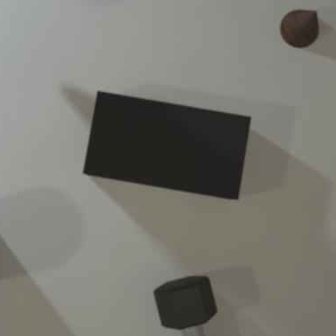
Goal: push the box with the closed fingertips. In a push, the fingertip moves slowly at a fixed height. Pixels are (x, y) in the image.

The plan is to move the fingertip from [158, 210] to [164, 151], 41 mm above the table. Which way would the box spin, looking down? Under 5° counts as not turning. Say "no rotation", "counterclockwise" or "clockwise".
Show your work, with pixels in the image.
In the image, it goes mostly up.
The center of mass is at [166, 147].
The push's line passes through the center of mass.
Pushing up, through the center of mass, slides it with almost no turn.
Answer: no rotation
